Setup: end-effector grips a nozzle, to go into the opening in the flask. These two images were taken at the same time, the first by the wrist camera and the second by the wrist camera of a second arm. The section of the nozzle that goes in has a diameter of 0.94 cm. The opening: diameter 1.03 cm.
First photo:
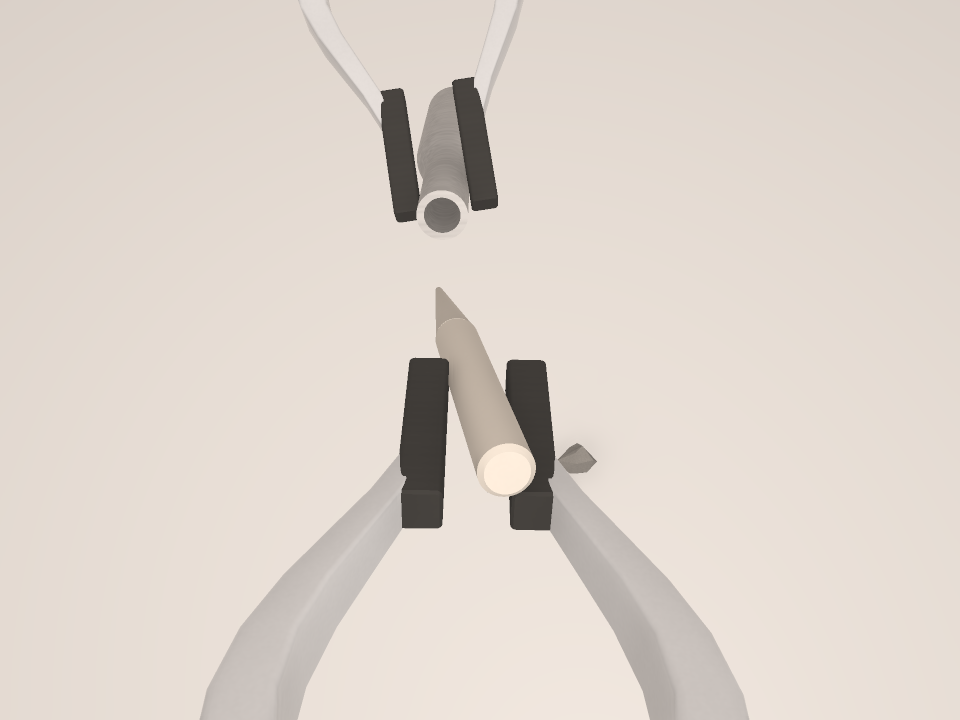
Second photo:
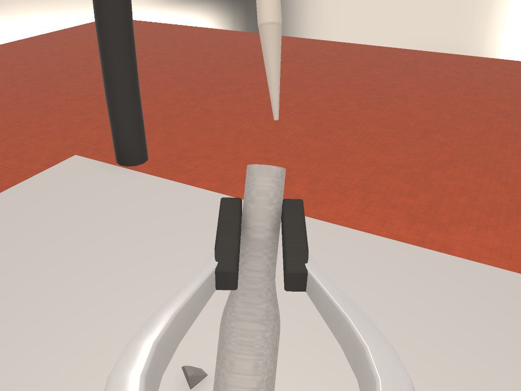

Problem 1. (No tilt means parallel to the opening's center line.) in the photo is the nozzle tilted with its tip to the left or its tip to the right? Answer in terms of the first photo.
left
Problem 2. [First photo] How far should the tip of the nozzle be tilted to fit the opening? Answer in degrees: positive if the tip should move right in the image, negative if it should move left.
+8.1°
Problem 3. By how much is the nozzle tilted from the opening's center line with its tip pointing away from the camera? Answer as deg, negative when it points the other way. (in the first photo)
7.4
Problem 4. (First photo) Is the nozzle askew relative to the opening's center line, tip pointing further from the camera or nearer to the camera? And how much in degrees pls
7.4° further
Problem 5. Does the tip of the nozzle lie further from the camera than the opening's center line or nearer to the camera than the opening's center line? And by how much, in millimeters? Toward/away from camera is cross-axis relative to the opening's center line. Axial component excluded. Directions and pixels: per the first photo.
14 mm further
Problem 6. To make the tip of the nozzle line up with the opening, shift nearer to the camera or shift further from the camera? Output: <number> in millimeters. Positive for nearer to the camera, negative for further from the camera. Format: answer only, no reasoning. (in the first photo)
14
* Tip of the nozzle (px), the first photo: (438, 290)
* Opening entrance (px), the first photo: (442, 215)
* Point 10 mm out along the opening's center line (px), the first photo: (440, 227)
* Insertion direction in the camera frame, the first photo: [0.00, -0.46, 0.89]
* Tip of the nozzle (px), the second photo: (276, 120)
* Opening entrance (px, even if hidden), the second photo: (266, 167)
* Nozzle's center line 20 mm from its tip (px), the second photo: (273, 70)
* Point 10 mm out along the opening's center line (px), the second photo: (269, 141)
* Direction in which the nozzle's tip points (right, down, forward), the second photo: [0.07, 1.00, 0.01]
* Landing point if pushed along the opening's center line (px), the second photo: (271, 172)
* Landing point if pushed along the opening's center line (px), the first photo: (442, 261)
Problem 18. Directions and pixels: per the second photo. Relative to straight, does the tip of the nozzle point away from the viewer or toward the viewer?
away
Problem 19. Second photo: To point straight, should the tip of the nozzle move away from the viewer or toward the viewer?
toward
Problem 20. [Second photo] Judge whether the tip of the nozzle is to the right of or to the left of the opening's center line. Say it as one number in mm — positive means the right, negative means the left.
2
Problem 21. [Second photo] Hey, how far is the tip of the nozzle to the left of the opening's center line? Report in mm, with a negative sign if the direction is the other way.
-2
